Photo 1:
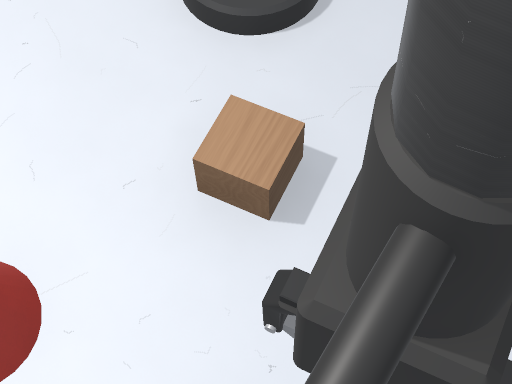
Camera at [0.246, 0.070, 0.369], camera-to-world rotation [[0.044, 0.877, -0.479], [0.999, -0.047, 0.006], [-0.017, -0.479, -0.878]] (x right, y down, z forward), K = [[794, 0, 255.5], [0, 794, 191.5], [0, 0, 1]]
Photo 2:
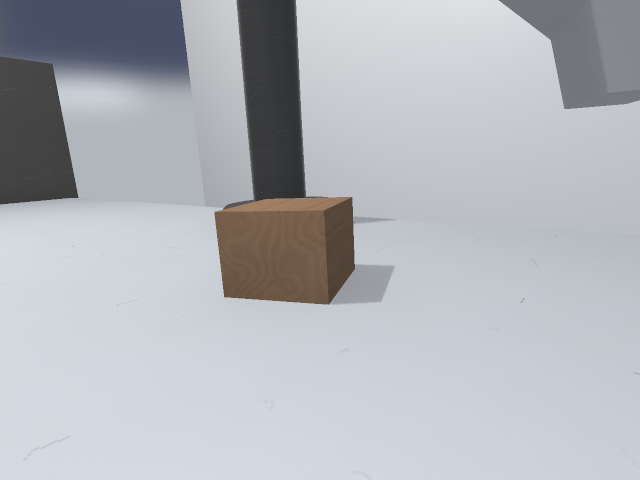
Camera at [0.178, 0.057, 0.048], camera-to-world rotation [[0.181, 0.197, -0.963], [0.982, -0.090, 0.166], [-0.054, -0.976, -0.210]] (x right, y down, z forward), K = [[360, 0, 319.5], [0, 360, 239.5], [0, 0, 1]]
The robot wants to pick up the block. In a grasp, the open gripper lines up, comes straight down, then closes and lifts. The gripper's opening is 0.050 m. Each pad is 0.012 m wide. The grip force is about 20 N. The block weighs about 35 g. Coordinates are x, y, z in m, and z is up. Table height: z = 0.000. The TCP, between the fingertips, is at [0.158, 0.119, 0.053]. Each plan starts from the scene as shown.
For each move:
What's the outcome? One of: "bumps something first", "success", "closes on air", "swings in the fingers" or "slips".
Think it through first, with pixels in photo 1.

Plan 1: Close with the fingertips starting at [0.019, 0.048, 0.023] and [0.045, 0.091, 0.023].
Open fingertips: [206, 130] and [292, 169]
Their height above the table: 0.023 m
Way in: clear.
The fingers overlap it by 0.010 m from their tips.
Width at the pads: 0.042 m
Once gripped, the pads press on it head-on.
Weight: about 35 g
Center of mass: [250, 157], 0.001 m horizontally from the middle of where it's gripped
The pads can hold that.
Answer: success

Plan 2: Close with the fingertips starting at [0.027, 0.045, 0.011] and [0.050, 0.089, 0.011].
Open fingertips: [201, 153] and [288, 189]
Their height above the table: 0.011 m
Way in: clear.
The fingers overlap it by 0.022 m from their tips.
Width at the pads: 0.041 m
Once gripped, the pads press on it head-on.
Weight: about 35 g
Center of mass: [250, 157], 0.006 m horizontally from the middle of where it's gripped
The pads can hold that.
Answer: success

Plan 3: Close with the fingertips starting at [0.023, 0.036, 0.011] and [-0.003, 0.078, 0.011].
Open fingertips: [184, 149] and [262, 104]
Their height above the table: 0.011 m
Way in: clear.
The fingers overlap it by 0.022 m from their tips.
They meet a corner or a slope.
That's too steep for friction to hold.
Answer: slips

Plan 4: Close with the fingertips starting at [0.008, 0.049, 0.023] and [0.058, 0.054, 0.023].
Open fingertips: [207, 112] and [219, 195]
Their height above the table: 0.023 m
Way in: clear.
The fingers overlap it by 0.010 m from their tips.
They meet a corner or a slope.
That's too steep for friction to hold.
Answer: slips

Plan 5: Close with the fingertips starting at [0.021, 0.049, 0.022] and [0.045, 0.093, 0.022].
Open fingertips: [208, 134] and [296, 169]
Their height above the table: 0.022 m
Way in: clear.
The fingers overlap it by 0.011 m from their tips.
Width at the pads: 0.041 m
Once gripped, the pads press on it head-on.
Weight: about 35 g
Center of mass: [250, 157], 0.001 m horizontally from the middle of where it's gripped
The pads can hold that.
Answer: success

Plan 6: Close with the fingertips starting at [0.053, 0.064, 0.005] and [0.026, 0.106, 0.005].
Open fingertips: [239, 201] and [317, 154]
Their height above the table: 0.005 m
Way in: a finger hits the block at [231, 166].
Answer: bumps something first
